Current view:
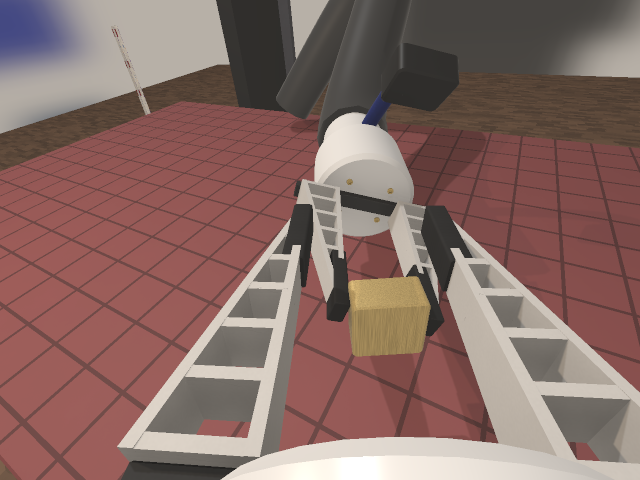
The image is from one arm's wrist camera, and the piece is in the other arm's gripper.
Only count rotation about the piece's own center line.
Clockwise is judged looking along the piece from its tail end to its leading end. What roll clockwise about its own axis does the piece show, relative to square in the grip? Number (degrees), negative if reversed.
18
